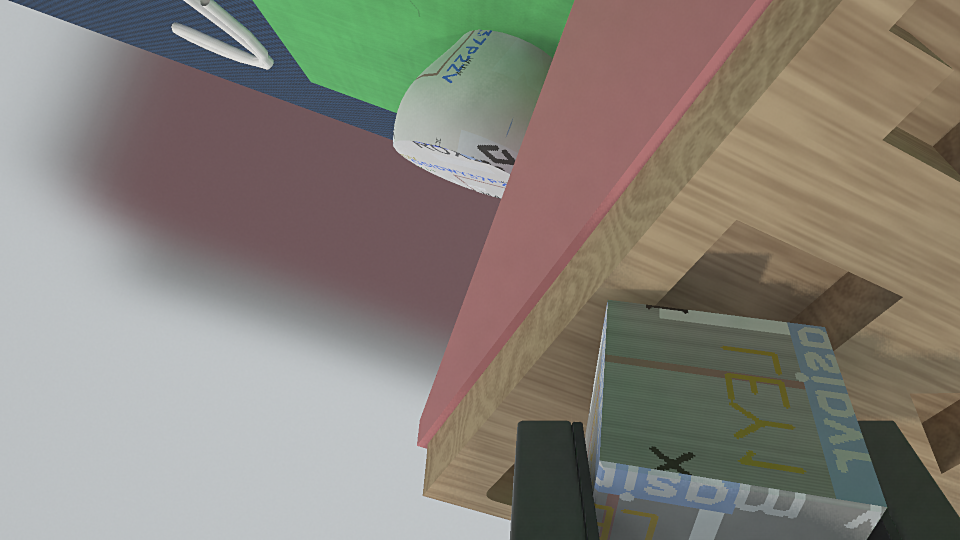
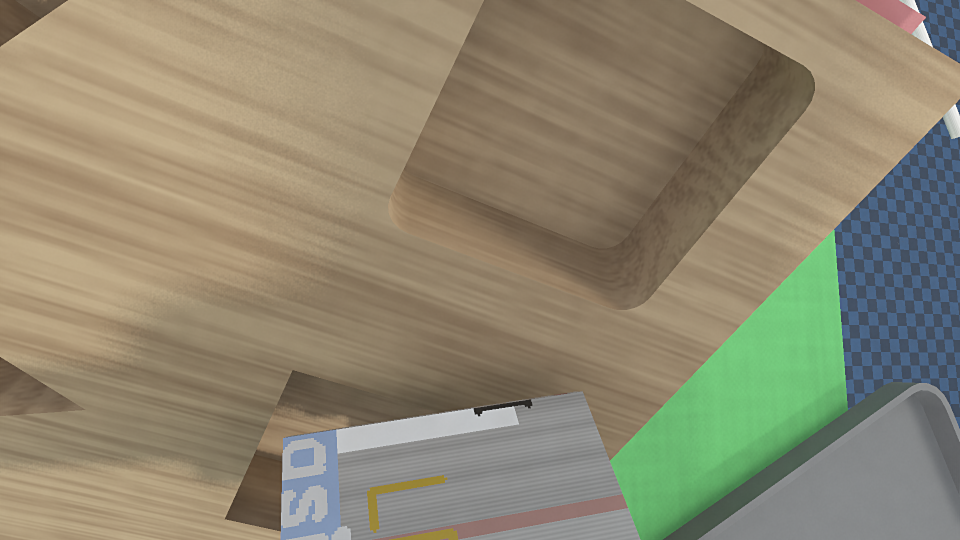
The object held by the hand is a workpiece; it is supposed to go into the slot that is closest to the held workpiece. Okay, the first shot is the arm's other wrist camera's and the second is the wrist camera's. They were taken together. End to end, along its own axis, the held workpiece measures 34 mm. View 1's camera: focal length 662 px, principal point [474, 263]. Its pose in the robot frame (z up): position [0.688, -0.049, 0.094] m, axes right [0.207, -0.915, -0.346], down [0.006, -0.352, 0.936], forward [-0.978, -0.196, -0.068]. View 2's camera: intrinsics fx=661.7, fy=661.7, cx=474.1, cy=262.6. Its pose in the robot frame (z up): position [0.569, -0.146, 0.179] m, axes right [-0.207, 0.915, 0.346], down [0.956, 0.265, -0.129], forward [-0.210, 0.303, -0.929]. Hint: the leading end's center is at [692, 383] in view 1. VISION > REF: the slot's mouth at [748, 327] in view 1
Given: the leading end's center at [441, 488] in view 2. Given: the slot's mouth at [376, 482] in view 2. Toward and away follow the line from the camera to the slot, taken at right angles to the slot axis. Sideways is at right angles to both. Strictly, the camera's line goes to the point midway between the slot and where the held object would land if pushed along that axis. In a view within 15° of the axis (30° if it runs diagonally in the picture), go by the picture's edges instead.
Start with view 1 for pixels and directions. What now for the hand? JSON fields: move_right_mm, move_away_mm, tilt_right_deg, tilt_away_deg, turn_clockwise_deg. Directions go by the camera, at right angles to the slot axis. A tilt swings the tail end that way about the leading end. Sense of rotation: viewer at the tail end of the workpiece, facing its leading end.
{"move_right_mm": 12.2, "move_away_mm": -3.2, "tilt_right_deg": 6, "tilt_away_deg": 8, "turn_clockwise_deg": 26}
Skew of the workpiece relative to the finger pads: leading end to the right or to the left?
Right
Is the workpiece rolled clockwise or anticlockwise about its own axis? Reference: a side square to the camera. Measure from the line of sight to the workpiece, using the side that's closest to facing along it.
Clockwise
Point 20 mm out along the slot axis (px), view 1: [784, 420]
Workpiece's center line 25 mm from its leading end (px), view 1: [703, 505]
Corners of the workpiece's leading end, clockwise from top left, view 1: [610, 300], [819, 327], [764, 457], [588, 429]
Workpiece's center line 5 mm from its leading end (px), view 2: [447, 524]
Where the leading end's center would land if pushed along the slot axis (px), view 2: [441, 446]
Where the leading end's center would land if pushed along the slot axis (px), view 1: [684, 355]
